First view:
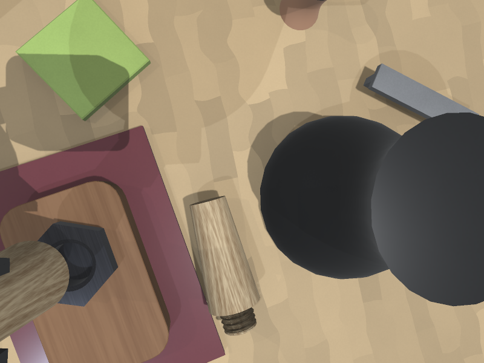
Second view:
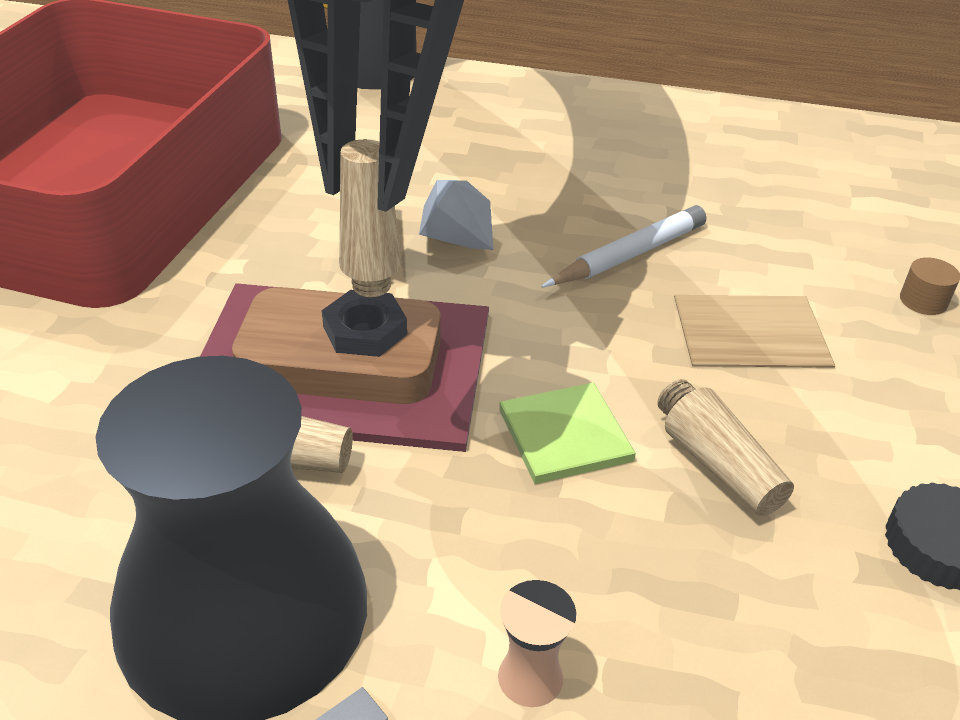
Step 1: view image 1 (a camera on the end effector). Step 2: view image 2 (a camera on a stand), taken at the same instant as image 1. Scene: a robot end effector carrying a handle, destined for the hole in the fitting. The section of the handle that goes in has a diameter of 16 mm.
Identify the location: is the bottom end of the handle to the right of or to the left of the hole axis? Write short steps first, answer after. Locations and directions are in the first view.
Tip at [43, 269], hole at [68, 265]
Gap along the axis ≈ 11.5 mm
Pushed straight in, it lands at [55, 262]
Its miss has a component of 13.2 px left
Scale that way ≈ 2.71 px/mm
Offset = 13.2 / 2.71 = 4.9 mm
So: Left

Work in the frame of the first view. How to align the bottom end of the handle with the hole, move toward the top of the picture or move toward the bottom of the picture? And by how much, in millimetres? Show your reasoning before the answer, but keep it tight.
Tip at [43, 269], hole at [68, 265]
Gap along the axis ≈ 11.5 mm
Pushed straight in, it lands at [55, 262]
Its miss has a component of 3.3 px toward the top of the picture
Scale that way ≈ 2.55 px/mm
Offset = 3.3 / 2.55 = 1.3 mm
So: Down, 1.3 mm

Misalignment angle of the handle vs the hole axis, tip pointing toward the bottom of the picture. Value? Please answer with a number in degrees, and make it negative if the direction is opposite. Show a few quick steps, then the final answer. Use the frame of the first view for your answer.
Tip at [43, 269]
30 mm back along its center line: [2, 294]
If it were straight, that would be at [2, 294]
The difference has a component of 0.0 px toward the top of the picture
At about 3.57 px/mm, that's 0.0 / 3.57 = 0.0 mm
Its back end leans asin(0.0 / 30) = 0° that way
So: 0
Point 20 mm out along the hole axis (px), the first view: [49, 278]
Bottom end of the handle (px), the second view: [371, 286]
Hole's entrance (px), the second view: [364, 314]
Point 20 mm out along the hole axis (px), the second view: [361, 274]
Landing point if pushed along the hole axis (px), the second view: [373, 308]

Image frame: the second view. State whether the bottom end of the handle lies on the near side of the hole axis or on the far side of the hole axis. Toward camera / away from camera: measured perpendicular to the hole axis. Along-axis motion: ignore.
Far side
